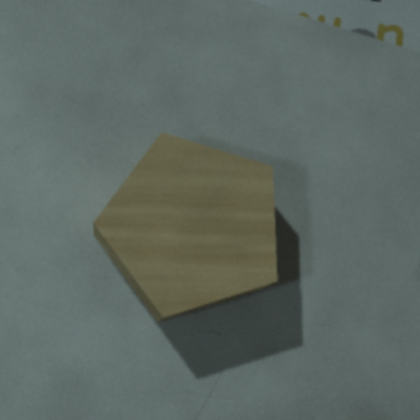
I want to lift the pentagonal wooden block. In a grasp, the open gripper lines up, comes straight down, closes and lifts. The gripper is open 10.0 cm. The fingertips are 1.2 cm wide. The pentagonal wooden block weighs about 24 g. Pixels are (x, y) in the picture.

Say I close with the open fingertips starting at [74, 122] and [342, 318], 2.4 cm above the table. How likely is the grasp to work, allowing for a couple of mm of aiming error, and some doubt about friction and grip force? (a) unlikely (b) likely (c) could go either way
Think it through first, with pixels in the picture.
Way in: clear.
Between the pads: nothing. They close 0.7 cm short of it.
Answer: a
